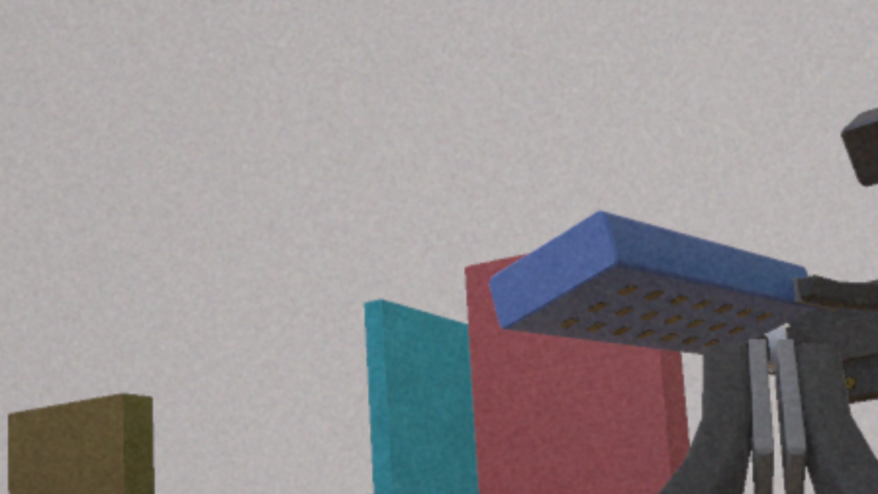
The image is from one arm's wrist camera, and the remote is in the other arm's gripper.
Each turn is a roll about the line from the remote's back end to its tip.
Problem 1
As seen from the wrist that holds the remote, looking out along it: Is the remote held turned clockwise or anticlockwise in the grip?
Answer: Clockwise
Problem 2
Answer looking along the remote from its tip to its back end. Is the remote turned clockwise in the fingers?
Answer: No
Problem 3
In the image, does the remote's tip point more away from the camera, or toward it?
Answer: Toward
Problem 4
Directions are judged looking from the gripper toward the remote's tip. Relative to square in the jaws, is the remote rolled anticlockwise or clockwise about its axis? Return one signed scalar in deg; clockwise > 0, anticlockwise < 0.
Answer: 13
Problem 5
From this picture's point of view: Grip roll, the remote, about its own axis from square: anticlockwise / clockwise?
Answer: Anticlockwise
